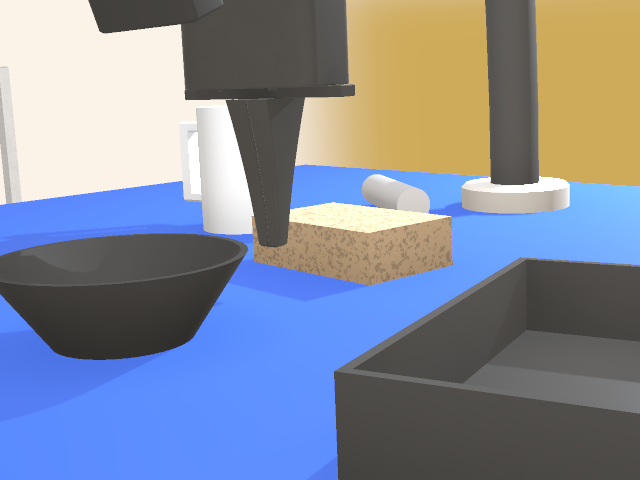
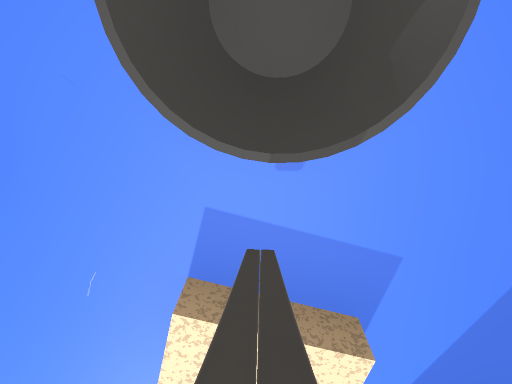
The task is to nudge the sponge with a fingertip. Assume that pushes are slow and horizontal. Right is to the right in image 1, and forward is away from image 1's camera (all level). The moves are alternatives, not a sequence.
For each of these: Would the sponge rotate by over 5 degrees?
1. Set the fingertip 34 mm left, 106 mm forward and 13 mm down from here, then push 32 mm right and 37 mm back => Yes
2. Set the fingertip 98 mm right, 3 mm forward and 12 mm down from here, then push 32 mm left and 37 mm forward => No
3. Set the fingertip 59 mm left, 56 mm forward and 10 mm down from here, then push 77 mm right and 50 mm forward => Yes
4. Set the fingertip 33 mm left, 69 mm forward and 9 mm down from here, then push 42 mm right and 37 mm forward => Yes
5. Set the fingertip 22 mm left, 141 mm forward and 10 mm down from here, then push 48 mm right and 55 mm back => No
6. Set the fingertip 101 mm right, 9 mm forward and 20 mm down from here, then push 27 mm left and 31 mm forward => No
